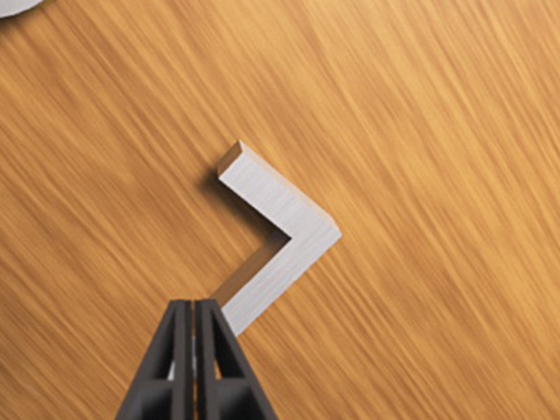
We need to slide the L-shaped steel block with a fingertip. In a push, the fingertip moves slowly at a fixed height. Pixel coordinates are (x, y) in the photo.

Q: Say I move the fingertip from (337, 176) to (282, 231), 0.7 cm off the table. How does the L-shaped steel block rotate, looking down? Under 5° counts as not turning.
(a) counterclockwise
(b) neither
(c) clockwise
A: b
